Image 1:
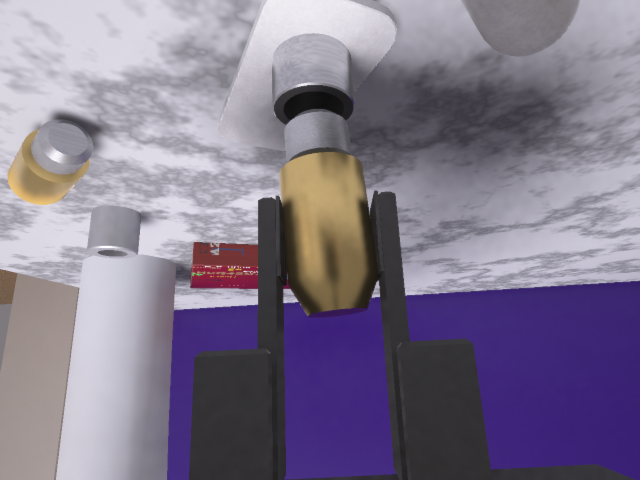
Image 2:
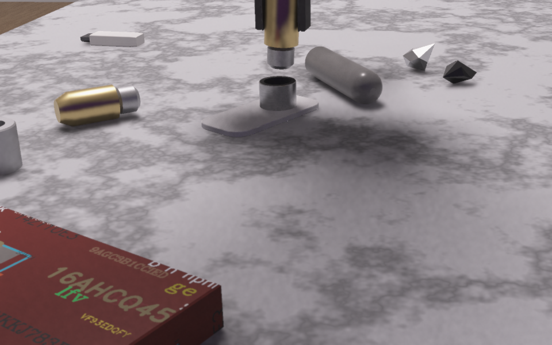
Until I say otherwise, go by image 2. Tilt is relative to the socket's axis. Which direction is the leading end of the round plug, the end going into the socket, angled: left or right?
left
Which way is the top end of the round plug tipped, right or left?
It's tipped right.
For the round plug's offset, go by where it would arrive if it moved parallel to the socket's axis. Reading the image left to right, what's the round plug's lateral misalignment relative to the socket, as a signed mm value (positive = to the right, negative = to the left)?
+1.9 mm
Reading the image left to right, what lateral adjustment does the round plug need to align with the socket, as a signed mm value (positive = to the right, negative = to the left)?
-1.9 mm
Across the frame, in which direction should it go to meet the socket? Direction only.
left
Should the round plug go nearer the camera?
Yes
